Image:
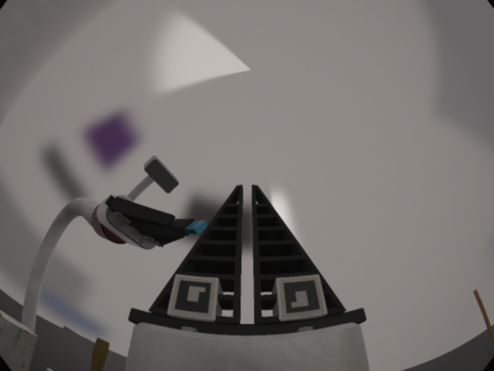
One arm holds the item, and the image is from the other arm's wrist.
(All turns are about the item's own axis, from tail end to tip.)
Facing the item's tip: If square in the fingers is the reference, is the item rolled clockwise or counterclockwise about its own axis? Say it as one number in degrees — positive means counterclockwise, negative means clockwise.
-27
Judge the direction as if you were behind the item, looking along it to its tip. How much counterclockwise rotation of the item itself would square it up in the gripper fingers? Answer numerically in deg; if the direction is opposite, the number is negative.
-27
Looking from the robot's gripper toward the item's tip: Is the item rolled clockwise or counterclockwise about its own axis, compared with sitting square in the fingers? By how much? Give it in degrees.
27° counterclockwise
